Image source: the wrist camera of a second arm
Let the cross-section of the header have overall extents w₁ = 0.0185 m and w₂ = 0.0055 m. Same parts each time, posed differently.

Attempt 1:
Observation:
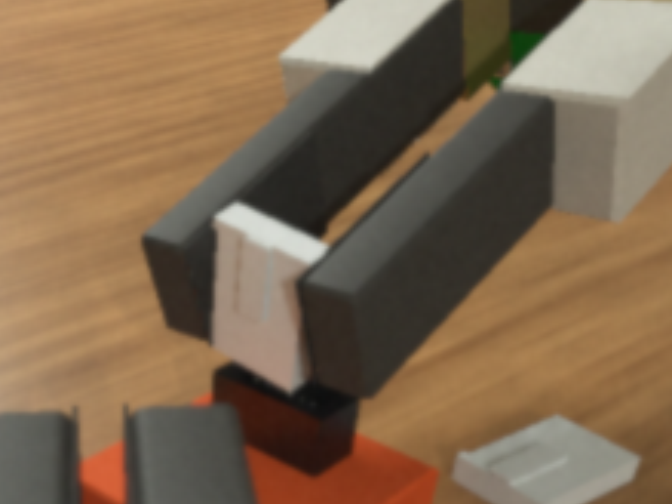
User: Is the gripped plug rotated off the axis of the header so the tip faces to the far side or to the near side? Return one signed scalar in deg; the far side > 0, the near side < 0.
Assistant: 12

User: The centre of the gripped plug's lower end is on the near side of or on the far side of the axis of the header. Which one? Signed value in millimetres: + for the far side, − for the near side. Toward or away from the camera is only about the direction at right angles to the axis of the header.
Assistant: 0.6

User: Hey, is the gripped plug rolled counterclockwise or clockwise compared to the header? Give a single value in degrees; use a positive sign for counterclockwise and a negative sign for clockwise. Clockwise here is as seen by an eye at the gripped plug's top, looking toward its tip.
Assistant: 0

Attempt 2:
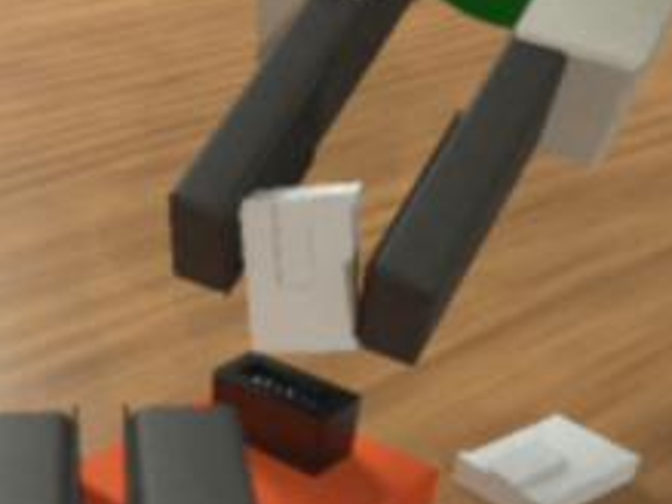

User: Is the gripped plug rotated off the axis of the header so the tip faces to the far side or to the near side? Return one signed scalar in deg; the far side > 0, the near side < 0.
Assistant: -6

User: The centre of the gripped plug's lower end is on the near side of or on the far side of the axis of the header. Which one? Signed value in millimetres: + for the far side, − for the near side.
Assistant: 2.0

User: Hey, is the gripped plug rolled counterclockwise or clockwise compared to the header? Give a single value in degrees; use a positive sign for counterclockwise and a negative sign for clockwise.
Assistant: 25

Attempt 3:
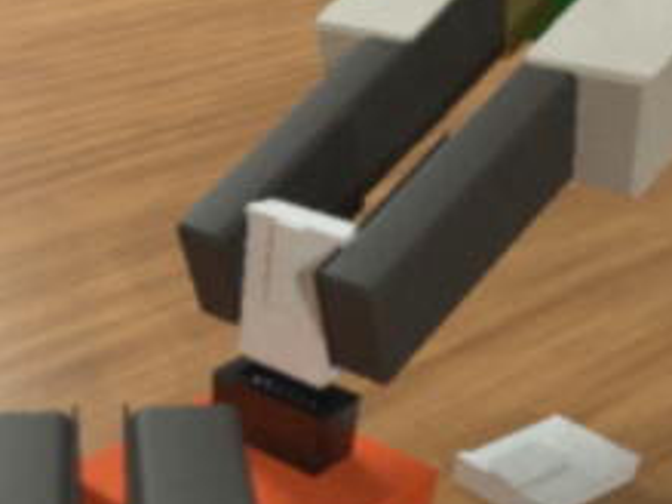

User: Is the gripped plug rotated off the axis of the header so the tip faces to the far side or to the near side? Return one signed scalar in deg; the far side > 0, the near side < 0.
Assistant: 0

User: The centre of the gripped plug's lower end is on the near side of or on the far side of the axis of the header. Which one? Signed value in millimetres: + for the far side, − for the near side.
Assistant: 0.0

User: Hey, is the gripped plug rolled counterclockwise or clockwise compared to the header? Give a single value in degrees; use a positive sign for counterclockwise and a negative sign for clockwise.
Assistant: 0

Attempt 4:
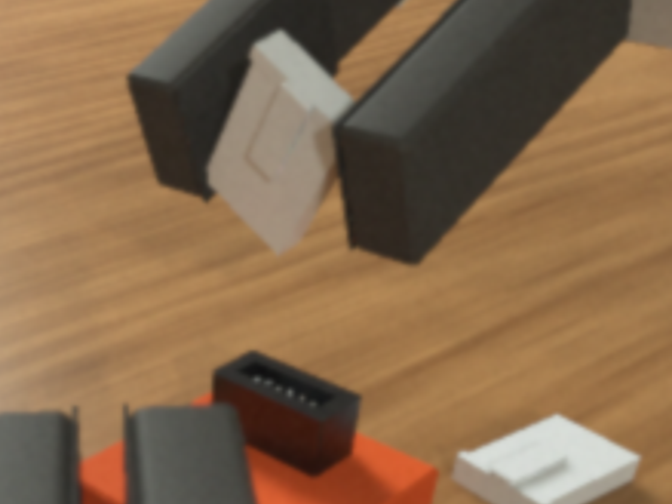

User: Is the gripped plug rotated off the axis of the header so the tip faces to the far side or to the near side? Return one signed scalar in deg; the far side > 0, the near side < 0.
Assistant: 28

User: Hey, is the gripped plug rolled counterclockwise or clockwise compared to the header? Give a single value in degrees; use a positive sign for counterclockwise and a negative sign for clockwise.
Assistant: 0

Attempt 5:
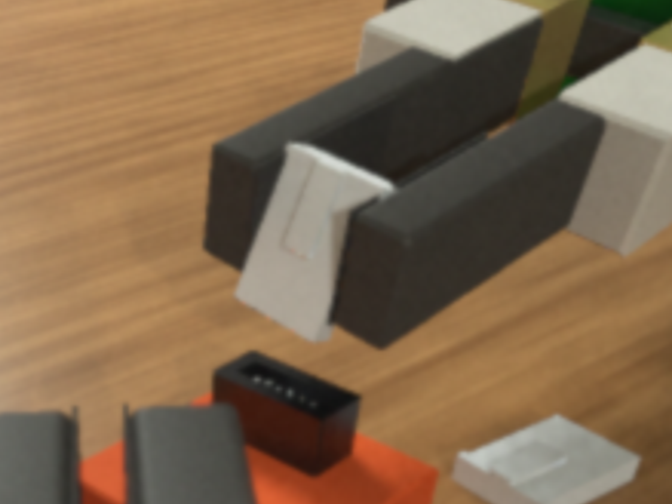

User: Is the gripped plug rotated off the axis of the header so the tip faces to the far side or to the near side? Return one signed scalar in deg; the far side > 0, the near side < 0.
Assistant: -9

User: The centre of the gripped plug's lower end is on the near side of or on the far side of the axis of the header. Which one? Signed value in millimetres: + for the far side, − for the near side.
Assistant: 2.2

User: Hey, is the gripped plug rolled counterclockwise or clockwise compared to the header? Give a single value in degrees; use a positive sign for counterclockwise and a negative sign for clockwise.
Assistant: 0

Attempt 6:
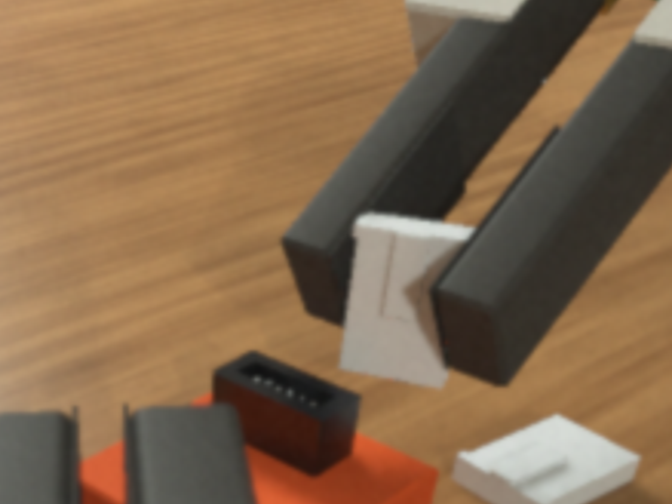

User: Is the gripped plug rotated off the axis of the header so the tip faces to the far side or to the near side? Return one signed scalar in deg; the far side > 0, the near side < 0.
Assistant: 0

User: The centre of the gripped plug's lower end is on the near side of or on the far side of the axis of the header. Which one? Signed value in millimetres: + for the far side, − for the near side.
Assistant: 5.9

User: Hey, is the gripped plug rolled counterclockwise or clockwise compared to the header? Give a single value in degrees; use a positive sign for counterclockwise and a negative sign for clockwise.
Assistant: 20

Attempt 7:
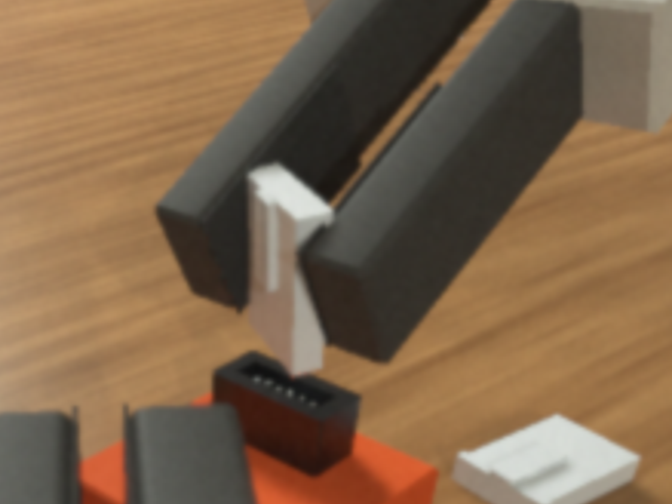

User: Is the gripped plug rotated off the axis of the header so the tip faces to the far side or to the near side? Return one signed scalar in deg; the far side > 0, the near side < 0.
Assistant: 4

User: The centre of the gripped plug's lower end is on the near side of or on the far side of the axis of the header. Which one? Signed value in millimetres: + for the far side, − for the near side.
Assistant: -8.6

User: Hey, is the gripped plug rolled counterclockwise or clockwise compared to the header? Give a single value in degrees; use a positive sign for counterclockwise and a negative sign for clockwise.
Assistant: -28

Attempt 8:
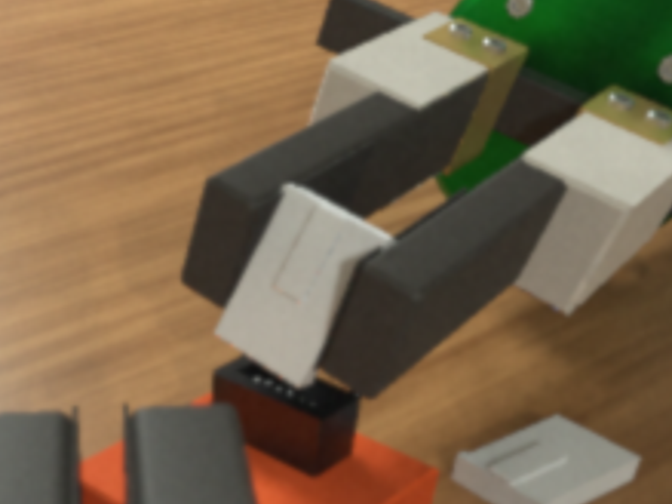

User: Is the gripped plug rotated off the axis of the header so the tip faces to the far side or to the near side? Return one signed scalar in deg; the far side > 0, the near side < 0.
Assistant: -13

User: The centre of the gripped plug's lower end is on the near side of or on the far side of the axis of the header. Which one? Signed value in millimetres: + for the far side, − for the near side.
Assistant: -5.4

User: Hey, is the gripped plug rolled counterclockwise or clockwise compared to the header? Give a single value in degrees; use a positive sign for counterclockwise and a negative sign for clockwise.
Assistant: 9
